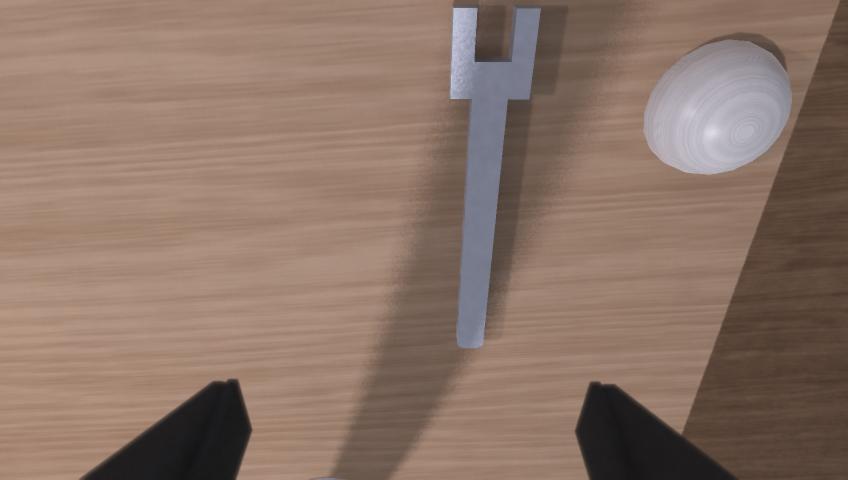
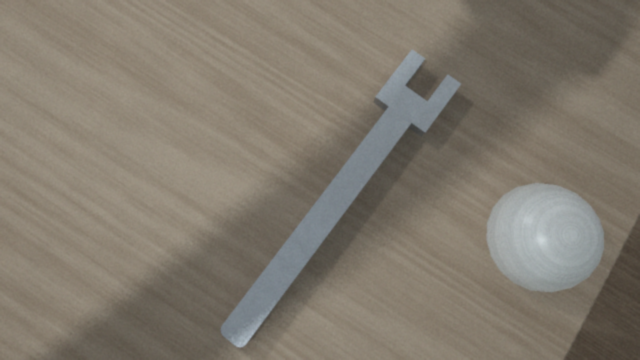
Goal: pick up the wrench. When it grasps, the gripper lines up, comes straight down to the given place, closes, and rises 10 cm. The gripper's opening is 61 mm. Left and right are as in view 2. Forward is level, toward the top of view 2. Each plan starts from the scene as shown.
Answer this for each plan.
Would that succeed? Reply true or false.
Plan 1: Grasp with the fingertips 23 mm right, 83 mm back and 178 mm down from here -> false
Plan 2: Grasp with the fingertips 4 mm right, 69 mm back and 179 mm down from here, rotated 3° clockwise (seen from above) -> true
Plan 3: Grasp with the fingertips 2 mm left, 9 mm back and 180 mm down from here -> false
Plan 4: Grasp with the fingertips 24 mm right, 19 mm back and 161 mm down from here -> false
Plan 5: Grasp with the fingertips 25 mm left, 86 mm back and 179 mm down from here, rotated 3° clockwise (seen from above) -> true
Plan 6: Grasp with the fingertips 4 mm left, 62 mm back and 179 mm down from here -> true
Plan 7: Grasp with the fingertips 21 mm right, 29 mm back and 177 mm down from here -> true
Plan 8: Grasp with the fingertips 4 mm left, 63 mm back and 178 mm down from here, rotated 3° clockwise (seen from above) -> true
